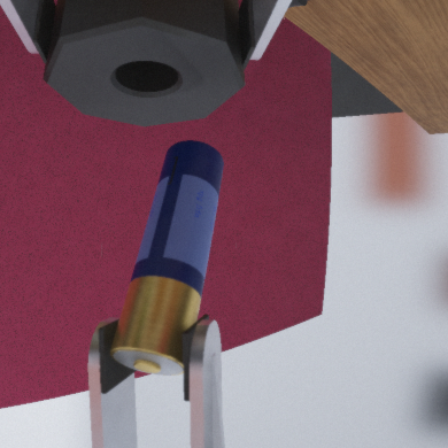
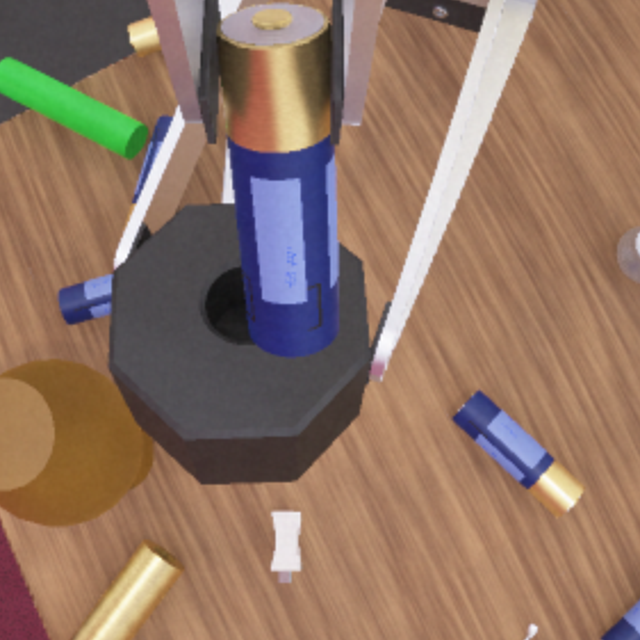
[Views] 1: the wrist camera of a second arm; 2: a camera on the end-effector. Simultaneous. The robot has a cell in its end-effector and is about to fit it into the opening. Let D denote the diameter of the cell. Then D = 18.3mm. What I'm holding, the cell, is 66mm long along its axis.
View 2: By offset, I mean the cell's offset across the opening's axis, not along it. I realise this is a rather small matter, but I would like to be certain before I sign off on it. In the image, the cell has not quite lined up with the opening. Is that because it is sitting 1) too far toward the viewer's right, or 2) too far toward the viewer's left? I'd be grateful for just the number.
1
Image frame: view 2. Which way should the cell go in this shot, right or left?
It should go left.
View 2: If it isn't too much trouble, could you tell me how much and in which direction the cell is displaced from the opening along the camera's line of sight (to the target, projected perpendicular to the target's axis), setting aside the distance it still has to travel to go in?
16.8 mm toward the camera
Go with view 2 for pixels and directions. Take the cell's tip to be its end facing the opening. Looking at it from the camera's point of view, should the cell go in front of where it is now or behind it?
behind
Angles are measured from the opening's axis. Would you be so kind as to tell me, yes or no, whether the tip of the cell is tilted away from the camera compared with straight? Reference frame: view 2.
No
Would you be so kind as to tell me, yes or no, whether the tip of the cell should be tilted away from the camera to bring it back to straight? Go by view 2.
Yes
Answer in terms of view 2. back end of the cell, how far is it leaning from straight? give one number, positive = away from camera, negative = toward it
+24°
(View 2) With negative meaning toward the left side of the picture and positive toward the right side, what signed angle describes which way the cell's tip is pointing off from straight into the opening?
+2°
